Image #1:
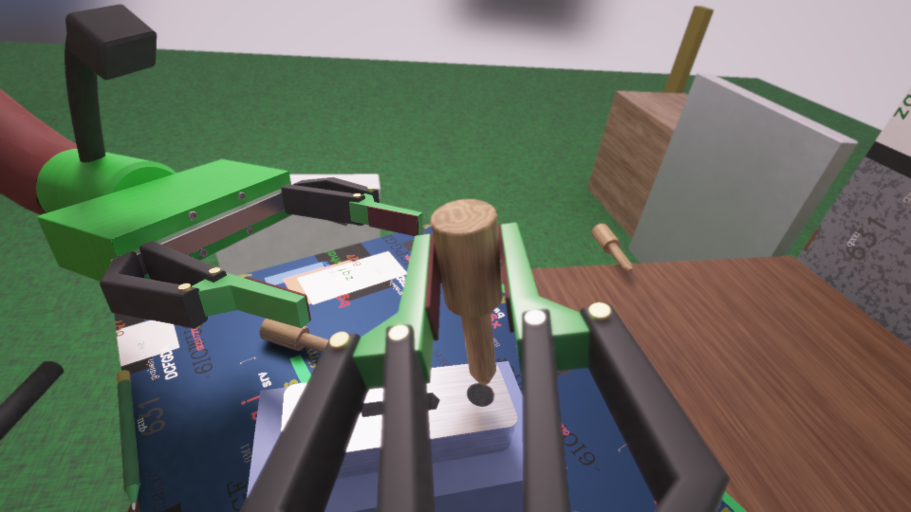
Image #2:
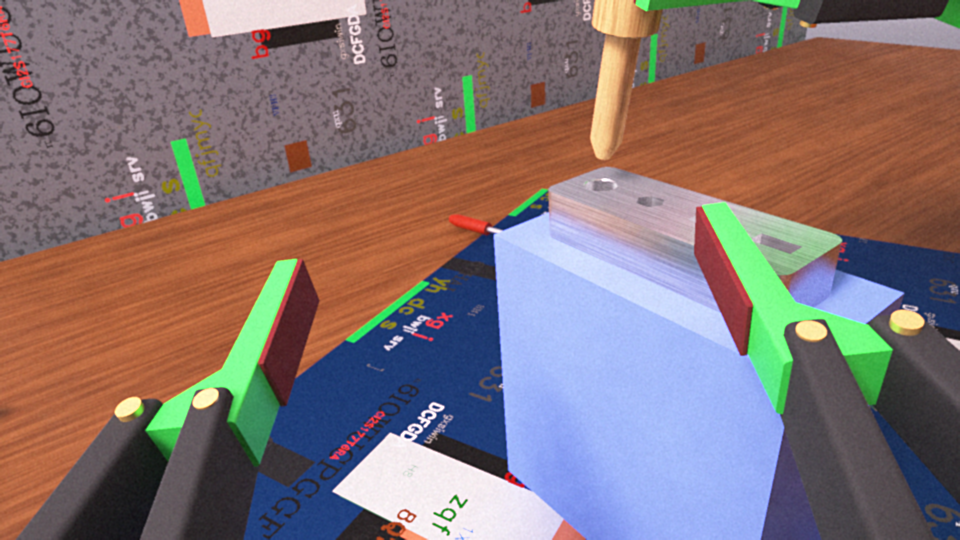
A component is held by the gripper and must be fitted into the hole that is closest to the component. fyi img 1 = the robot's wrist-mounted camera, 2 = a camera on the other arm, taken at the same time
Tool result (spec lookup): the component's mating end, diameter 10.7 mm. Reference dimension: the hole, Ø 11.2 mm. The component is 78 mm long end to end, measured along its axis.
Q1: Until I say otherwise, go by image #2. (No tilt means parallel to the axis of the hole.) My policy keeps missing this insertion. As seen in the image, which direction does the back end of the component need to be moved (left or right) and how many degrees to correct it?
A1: Left, 7 degrees
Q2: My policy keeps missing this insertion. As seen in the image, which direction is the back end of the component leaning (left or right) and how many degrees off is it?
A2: Right, 7 degrees
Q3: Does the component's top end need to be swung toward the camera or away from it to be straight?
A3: The top end needs to be swung away from the camera.
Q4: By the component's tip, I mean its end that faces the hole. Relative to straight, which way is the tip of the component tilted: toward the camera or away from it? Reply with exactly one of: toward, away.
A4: away
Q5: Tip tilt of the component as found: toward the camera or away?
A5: As found, the tip is tilted 10° away from the camera.
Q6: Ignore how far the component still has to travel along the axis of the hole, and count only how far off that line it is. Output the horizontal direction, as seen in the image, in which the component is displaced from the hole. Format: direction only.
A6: right
